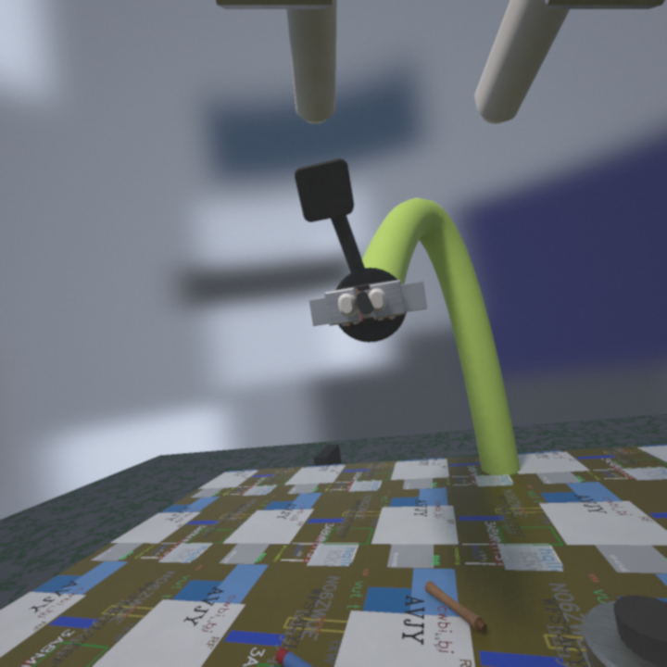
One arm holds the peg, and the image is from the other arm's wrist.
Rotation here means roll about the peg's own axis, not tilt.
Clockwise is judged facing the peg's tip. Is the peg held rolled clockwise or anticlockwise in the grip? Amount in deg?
Anticlockwise, 16 deg
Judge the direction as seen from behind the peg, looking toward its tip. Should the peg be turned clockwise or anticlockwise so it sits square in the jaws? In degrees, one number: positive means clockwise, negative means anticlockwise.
-16
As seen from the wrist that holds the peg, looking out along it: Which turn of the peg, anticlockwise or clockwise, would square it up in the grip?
Anticlockwise
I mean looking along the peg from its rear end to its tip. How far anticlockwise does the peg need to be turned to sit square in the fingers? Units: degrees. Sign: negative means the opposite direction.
16
